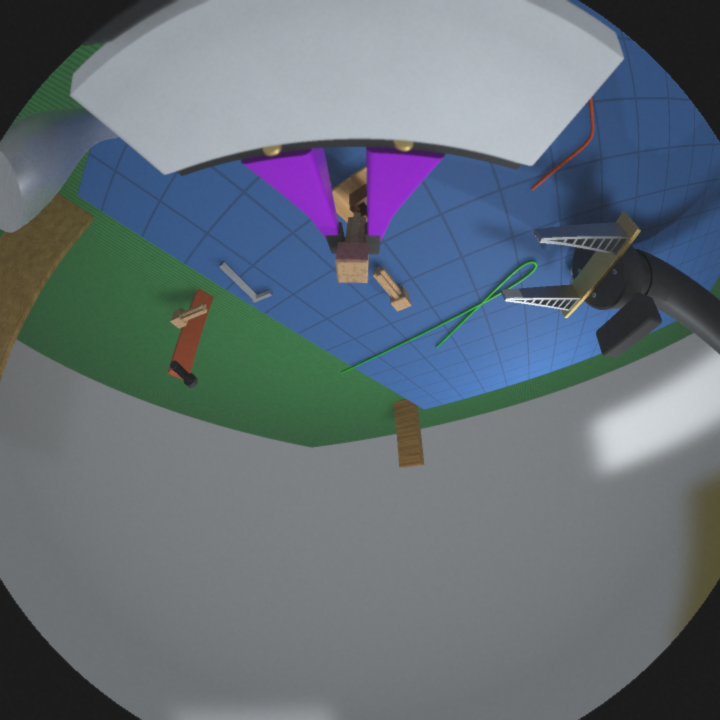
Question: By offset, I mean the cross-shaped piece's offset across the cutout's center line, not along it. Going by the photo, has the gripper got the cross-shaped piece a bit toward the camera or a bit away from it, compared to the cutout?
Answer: A bit away from the camera, 4 mm.
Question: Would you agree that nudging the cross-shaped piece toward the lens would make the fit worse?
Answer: No
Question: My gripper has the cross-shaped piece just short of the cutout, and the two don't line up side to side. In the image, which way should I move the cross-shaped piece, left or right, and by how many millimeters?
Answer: Right, 6 mm
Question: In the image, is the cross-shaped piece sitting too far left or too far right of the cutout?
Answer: Left
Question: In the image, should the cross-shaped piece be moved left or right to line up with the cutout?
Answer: Right
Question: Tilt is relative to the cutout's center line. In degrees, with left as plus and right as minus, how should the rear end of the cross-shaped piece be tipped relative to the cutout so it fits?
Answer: -5°
